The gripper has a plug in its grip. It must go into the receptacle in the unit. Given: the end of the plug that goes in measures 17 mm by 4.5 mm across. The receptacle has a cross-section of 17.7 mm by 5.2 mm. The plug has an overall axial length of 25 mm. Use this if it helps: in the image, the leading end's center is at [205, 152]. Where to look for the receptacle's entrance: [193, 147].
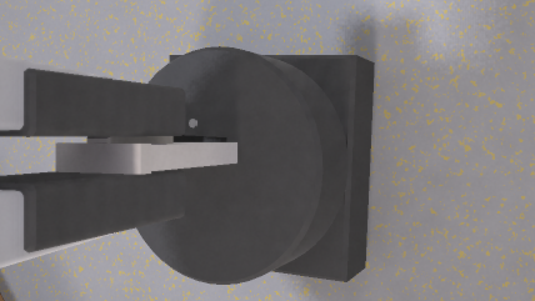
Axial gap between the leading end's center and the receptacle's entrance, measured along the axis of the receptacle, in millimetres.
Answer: 0.1 mm

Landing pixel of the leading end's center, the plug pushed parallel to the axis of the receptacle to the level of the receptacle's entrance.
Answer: [205, 152]

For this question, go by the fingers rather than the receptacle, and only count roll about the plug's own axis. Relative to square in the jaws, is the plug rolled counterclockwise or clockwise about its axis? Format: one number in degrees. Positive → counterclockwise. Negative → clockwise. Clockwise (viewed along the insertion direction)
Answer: 0

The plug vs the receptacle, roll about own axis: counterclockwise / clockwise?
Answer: Counterclockwise

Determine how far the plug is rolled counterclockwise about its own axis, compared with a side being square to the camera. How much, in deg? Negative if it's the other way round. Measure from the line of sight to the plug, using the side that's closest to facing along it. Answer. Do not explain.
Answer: -3

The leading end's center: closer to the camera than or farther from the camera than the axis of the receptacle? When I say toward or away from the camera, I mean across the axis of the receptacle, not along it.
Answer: Closer

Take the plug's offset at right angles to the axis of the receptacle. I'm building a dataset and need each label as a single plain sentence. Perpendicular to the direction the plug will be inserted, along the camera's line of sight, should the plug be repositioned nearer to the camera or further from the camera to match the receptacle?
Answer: It should be repositioned further from the camera.
